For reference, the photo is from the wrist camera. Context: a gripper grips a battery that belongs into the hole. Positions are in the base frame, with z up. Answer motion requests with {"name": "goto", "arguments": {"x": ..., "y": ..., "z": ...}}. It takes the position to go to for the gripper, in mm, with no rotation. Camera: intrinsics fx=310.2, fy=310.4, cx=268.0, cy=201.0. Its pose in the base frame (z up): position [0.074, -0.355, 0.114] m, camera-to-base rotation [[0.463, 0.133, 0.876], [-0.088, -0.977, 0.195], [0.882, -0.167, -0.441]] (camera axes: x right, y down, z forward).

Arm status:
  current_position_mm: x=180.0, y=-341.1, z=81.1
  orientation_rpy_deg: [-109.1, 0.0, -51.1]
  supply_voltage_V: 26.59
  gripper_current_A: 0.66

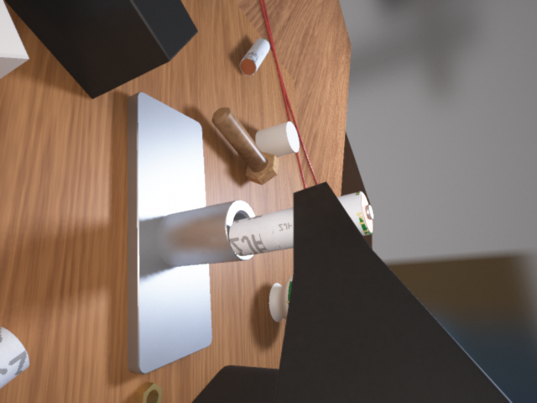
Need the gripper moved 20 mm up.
{"name": "goto", "arguments": {"x": 180.0, "y": -341.1, "z": 101.1}}

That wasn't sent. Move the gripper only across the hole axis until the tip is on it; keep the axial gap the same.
{"name": "goto", "arguments": {"x": 188.5, "y": -336.7, "z": 81.1}}
